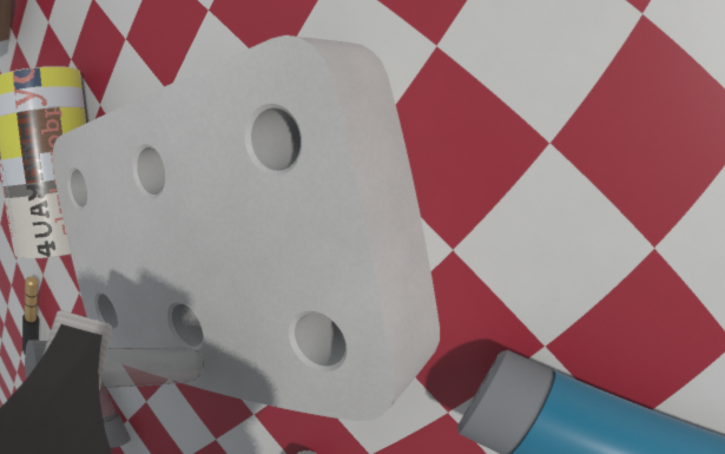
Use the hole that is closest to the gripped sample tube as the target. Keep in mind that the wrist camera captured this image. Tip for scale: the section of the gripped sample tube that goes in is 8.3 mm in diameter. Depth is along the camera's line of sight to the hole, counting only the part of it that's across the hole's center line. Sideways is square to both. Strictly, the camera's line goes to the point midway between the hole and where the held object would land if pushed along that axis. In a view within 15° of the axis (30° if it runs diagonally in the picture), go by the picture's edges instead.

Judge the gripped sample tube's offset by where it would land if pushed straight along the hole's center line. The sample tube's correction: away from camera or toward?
Away from the camera.
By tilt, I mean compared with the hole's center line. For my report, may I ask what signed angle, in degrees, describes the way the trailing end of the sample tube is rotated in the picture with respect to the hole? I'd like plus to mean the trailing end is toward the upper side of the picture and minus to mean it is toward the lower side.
+21°
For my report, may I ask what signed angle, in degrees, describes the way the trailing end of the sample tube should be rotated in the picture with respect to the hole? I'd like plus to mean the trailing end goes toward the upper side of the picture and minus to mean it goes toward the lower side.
-21°
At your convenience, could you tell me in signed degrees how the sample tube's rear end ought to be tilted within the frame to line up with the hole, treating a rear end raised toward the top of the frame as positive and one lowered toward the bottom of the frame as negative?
-21°
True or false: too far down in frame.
True
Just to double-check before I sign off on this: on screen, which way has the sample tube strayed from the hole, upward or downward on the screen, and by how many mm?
Downward, 9.2 mm
